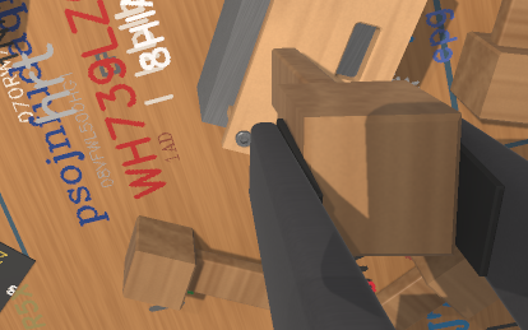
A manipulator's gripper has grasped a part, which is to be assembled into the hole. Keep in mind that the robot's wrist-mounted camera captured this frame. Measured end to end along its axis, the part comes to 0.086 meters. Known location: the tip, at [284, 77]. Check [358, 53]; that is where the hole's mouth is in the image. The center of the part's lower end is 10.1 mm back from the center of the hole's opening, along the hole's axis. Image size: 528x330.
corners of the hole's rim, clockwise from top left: [357, 22], [382, 29], [359, 83], [334, 77]
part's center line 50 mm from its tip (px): [327, 127]
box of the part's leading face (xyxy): [271, 47, 296, 107]
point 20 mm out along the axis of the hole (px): [379, 79]
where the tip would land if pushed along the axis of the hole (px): [278, 65]
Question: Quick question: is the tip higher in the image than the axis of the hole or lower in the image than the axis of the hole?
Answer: lower
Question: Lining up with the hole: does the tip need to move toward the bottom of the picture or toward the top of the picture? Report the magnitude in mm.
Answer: up, 4.5 mm
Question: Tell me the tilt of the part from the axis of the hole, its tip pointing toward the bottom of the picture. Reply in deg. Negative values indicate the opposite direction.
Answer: +10
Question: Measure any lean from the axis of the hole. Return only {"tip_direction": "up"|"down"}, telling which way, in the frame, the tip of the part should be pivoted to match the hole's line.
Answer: {"tip_direction": "up"}
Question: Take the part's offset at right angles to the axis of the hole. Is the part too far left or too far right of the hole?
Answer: left
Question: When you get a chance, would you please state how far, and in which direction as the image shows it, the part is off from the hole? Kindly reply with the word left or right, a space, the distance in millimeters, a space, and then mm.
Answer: left 23.7 mm
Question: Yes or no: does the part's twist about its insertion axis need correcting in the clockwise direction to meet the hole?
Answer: Yes
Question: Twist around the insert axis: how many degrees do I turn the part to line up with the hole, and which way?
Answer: 17°, clockwise
